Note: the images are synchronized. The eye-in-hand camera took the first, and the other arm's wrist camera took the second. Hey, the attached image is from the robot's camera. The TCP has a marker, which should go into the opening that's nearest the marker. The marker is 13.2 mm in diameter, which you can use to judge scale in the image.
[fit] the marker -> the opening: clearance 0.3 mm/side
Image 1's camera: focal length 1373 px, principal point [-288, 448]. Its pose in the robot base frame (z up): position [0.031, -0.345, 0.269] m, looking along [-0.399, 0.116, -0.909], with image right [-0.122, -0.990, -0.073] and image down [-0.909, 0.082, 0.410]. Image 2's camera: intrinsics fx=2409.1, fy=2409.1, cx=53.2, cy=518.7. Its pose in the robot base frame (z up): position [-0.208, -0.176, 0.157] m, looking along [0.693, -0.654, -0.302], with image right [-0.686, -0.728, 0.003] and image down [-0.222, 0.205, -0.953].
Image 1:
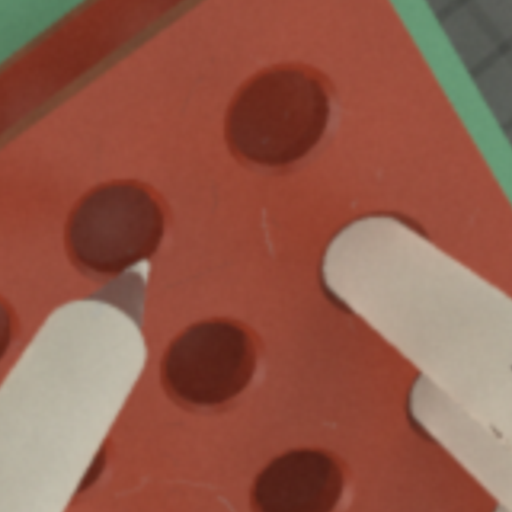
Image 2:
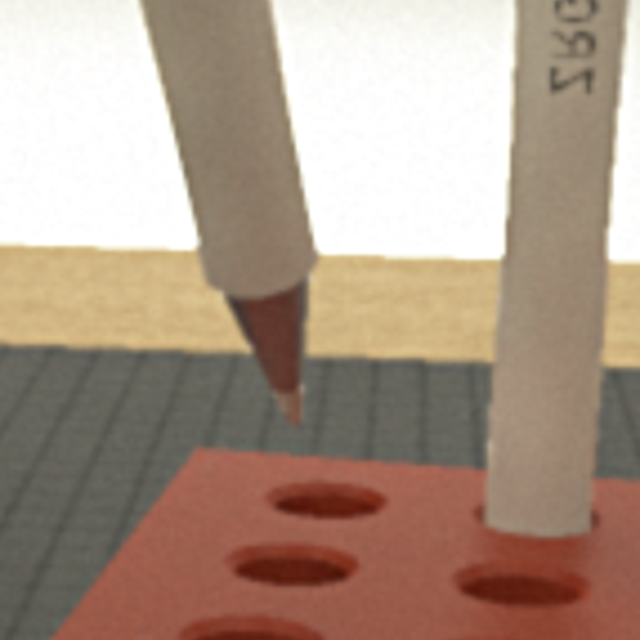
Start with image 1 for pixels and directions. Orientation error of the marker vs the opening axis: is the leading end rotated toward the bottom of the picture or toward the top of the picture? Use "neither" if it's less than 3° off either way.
Up
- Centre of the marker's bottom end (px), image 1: [143, 264]
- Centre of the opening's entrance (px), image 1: [118, 232]
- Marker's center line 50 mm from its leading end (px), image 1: [24, 456]
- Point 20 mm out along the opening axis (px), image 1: [147, 271]
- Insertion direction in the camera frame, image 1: [0.07, -0.41, 0.91]
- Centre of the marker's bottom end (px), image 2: [295, 422]
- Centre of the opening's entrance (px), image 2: [291, 564]
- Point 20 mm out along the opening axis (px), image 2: [297, 402]
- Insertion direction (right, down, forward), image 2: [0.00, 0.95, 0.30]
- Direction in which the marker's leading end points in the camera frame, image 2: [0.23, 0.72, 0.66]
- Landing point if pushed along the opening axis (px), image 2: [290, 563]
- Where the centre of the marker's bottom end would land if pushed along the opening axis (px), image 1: [118, 231]
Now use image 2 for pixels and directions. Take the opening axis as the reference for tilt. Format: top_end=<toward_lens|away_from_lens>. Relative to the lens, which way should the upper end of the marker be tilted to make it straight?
top_end=away_from_lens
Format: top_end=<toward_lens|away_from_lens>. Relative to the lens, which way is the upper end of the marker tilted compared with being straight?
top_end=toward_lens
